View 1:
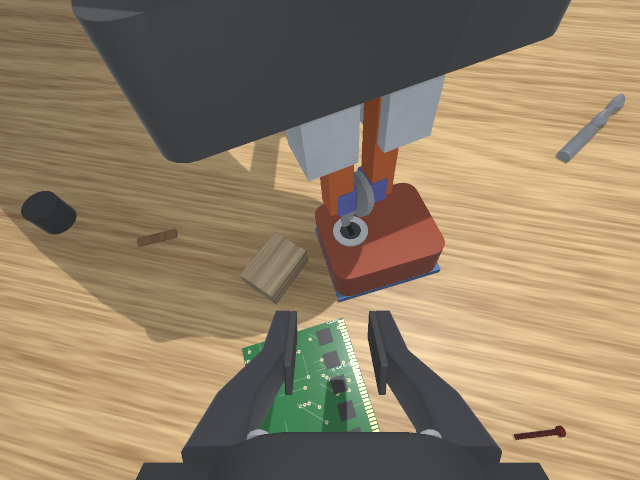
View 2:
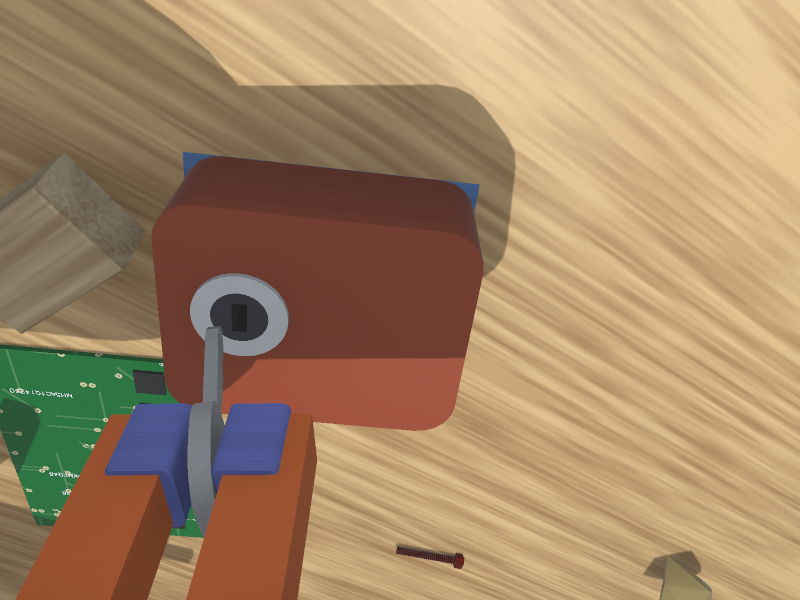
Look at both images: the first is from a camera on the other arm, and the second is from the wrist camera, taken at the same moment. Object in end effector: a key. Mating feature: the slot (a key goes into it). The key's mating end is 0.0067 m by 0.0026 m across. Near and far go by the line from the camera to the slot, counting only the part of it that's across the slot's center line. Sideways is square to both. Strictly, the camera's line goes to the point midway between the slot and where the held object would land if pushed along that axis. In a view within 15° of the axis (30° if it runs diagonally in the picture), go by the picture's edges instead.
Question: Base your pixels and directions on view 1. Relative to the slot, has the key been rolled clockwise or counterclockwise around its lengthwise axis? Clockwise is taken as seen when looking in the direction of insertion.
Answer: counterclockwise

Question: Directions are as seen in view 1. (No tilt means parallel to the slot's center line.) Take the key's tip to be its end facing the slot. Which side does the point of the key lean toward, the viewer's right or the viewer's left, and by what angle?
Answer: The viewer's left, 14°

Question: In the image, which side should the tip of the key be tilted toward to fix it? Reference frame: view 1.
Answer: Right

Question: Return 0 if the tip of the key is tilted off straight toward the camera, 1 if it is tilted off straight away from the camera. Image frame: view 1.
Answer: 1
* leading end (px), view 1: (344, 224)
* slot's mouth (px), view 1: (350, 230)
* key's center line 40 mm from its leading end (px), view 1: (362, 188)
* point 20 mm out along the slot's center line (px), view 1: (350, 211)
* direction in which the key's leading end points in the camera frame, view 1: [-0.17, 0.44, 0.88]
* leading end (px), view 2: (215, 329)
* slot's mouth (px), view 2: (239, 317)
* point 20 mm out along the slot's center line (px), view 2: (218, 376)
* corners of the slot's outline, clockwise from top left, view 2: (231, 303), (246, 304), (247, 332), (231, 330)
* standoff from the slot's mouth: 6.5 mm
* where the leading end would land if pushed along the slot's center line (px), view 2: (222, 312)
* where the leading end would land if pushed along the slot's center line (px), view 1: (344, 230)
